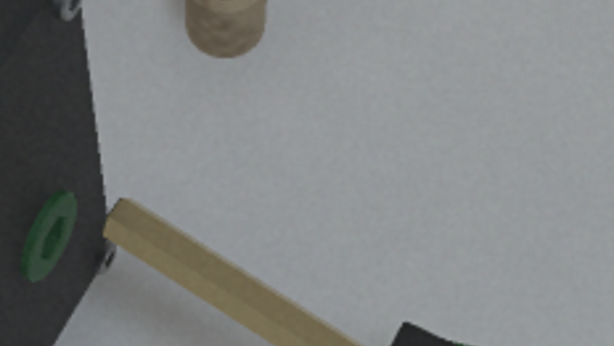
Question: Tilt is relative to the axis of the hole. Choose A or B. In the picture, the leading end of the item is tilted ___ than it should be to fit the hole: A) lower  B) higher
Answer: B

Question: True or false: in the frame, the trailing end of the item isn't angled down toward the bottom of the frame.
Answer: False

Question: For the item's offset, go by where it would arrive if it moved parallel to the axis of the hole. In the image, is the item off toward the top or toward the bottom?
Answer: Top

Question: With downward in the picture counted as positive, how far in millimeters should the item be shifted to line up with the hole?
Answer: +8 mm

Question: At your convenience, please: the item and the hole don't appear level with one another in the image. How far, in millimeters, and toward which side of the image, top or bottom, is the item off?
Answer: Toward the top, 8 mm
